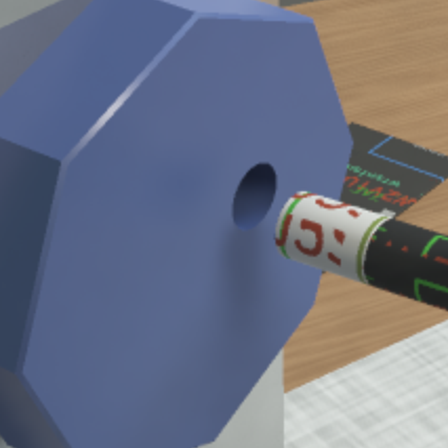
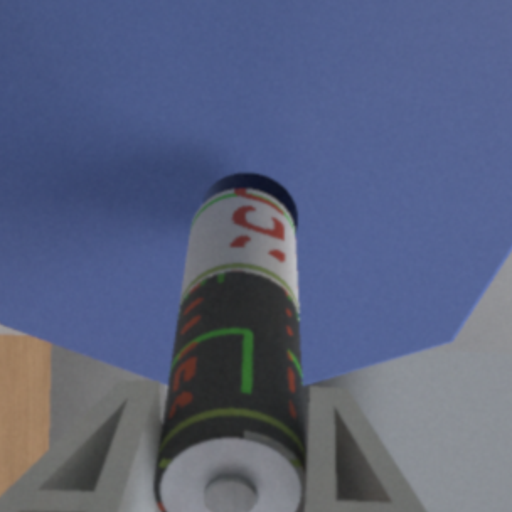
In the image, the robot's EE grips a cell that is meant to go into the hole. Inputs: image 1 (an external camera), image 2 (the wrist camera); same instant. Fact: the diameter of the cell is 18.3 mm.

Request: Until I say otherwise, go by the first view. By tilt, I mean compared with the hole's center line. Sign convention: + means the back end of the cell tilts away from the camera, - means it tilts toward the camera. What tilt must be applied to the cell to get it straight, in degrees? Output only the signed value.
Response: +2
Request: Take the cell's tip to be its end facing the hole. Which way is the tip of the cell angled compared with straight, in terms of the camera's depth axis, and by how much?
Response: Away from the camera, 2°
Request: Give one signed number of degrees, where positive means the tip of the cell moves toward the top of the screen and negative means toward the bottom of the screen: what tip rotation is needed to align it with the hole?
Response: 3
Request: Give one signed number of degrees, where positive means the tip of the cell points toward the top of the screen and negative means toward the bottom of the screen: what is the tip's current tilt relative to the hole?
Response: -3
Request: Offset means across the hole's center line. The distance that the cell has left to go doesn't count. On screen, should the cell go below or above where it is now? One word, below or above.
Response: above
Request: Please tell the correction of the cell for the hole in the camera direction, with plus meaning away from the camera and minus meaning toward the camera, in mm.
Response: +4.4 mm
